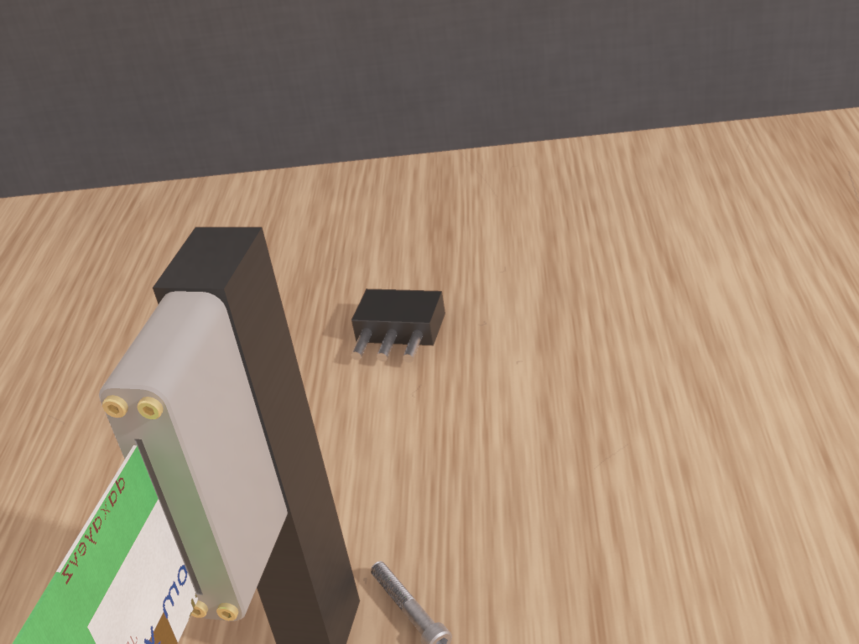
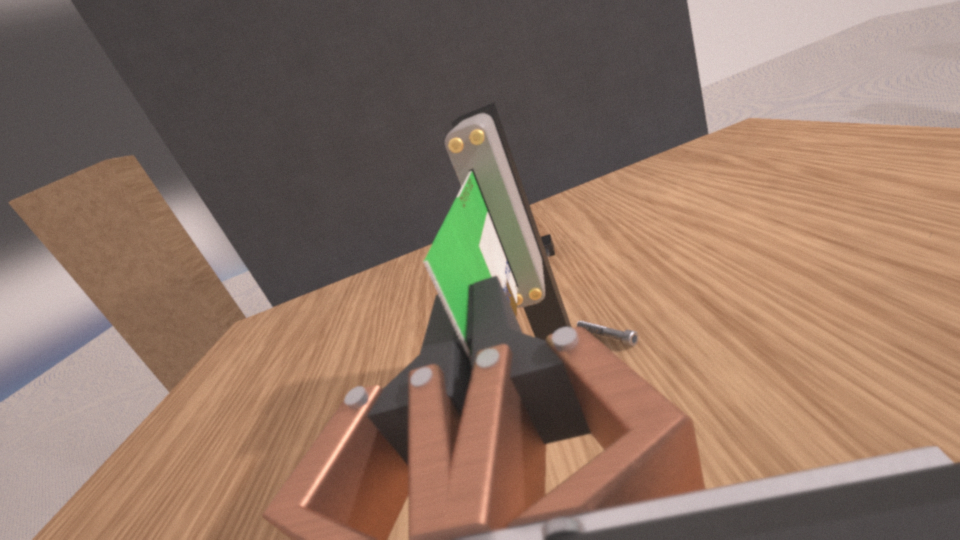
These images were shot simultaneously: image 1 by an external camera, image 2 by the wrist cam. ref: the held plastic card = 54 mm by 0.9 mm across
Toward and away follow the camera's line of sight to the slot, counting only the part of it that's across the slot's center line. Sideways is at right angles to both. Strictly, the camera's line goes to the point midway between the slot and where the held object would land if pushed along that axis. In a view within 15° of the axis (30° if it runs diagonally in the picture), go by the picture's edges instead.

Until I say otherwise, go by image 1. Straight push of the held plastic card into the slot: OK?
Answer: Yes. It's lined up and straight, so guide it straight in.
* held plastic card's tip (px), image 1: (168, 526)
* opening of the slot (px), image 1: (170, 521)
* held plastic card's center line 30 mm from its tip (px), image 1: (114, 628)
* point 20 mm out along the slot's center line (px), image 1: (136, 587)
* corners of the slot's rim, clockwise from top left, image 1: (134, 440), (142, 440), (202, 593), (196, 593)
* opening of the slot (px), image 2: (495, 231)
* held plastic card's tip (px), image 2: (494, 233)
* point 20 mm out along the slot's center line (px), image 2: (492, 250)
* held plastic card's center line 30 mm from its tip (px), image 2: (489, 263)
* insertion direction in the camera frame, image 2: [0.09, -0.43, 0.90]
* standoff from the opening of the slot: 2 mm
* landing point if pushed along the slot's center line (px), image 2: (495, 232)
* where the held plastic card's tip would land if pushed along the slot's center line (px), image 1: (170, 521)
